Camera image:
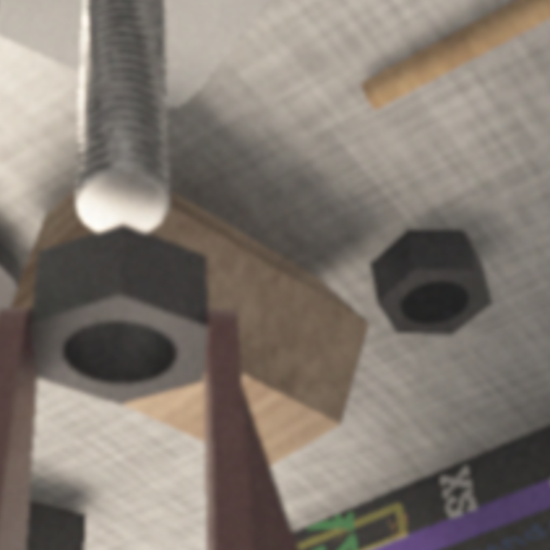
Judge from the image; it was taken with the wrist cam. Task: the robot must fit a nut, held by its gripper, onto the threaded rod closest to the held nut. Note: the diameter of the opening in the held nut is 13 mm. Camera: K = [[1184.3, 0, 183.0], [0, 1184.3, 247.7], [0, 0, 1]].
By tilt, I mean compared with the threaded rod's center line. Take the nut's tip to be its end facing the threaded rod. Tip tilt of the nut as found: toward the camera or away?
As found, the tip is tilted 4° toward the camera.

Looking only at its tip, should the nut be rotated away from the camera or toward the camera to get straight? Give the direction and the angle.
Away from the camera, 4°

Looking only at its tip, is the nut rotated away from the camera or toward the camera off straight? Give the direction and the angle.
Toward the camera, 4°
